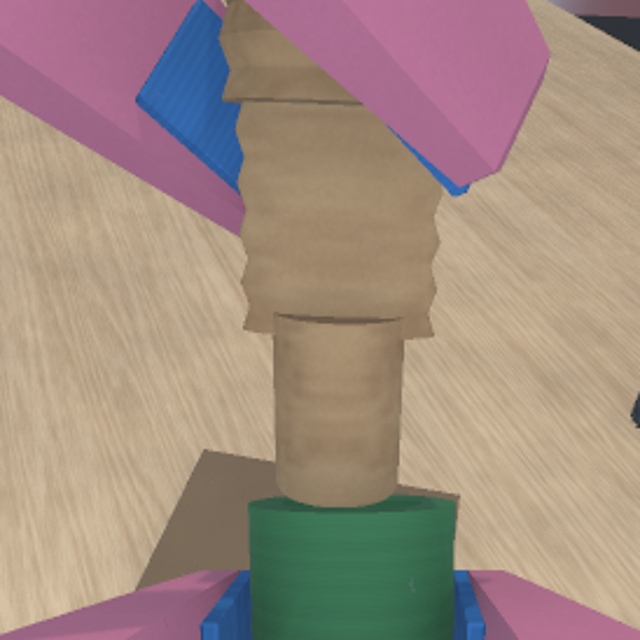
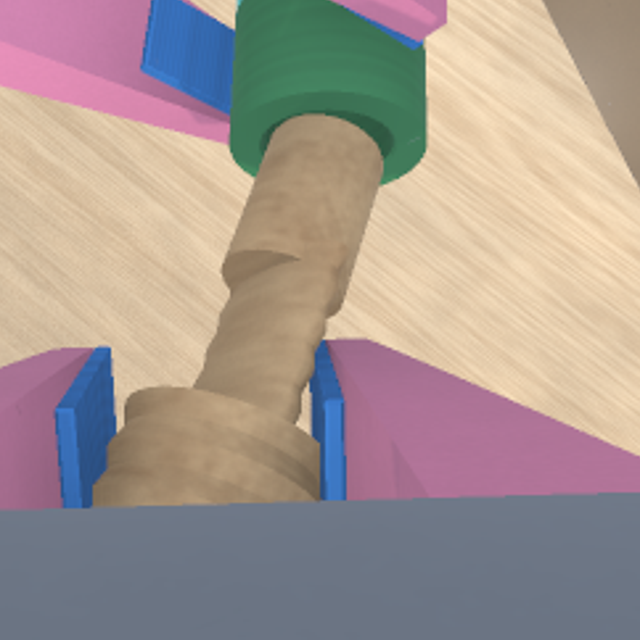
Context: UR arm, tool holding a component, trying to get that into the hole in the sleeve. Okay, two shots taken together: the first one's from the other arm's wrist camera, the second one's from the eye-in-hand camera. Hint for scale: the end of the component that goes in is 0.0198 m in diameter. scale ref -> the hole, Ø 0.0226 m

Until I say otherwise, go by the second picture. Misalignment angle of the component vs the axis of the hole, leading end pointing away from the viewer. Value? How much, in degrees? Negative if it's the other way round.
9
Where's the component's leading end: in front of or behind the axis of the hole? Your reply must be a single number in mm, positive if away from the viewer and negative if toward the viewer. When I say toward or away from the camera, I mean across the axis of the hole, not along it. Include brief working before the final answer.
The second picture: leading end at (327, 153), hole at (327, 147)
The first picture: leading end at (337, 485), hole at (352, 502)
Let g be the gap along the axis, d the offset away from the second picture's camera, and s the offset to the right in the second picture
s ≈ 0.1 mm
In the second picture it looks 1.0 mm out along the axis: 0.86 g + 0.51 d = 1.0
In the first picture it looks -2.4 mm across the axis (right is positive): 0.79 d - 0.61 s = -2.4
Solving: g = 2.9 mm, d = -3.0 mm
Answer: -3.0
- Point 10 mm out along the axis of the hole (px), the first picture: (351, 441)
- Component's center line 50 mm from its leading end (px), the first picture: (341, 145)
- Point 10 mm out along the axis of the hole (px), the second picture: (326, 198)
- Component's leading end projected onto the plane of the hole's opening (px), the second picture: (327, 138)
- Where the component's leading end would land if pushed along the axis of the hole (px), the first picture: (337, 503)
